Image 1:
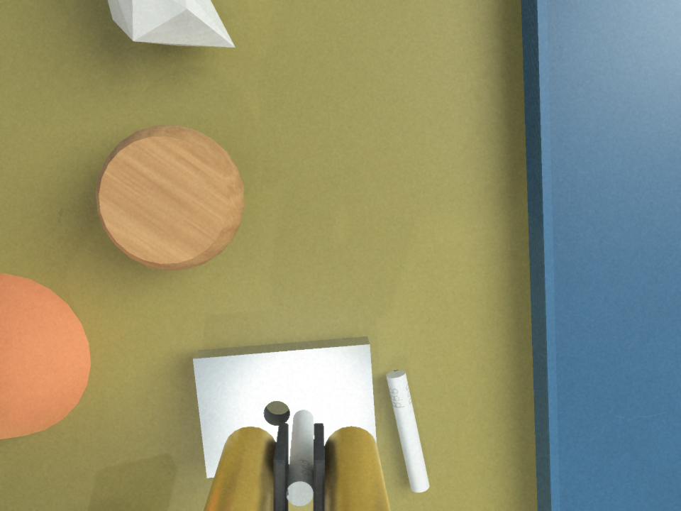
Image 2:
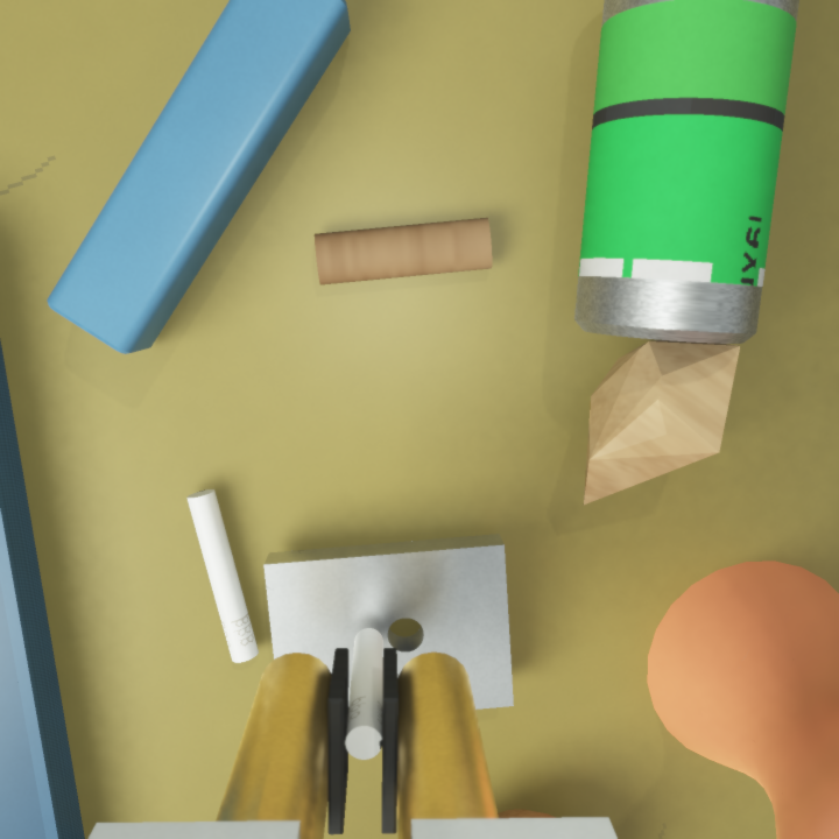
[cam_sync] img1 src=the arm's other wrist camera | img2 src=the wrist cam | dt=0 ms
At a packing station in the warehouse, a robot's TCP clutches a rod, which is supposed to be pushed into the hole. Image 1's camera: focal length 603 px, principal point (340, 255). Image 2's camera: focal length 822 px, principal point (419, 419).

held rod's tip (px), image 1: (303, 419)
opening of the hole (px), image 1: (276, 413)
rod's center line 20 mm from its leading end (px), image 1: (301, 454)
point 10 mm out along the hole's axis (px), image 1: (274, 429)
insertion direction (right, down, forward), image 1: [-0.04, -0.16, 0.99]
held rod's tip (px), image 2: (368, 641)
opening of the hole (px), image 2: (405, 635)
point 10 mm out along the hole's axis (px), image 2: (406, 656)
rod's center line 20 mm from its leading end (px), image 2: (366, 689)
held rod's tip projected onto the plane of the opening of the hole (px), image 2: (369, 634)
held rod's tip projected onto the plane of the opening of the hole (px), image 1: (303, 414)
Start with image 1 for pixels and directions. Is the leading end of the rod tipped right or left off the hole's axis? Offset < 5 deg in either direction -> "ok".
ok
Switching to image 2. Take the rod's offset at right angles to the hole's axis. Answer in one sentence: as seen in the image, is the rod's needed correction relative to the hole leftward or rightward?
Its needed correction is rightward.
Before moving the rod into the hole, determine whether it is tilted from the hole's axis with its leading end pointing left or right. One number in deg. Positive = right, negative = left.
0
